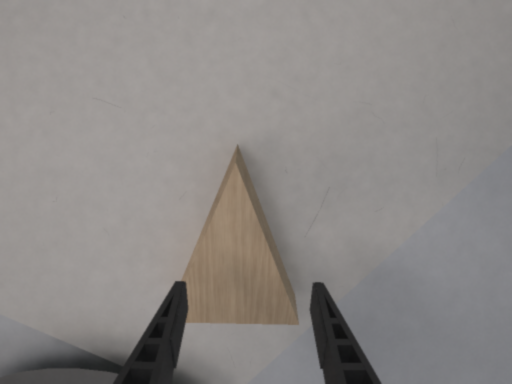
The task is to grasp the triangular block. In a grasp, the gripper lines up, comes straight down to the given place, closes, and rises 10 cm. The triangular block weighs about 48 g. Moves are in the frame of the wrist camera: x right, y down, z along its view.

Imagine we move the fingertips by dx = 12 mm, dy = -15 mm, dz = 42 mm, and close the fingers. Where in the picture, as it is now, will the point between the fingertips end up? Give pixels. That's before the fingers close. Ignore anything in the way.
[274, 243]

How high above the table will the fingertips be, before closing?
14 mm

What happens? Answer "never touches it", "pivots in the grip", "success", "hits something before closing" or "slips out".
hits something before closing
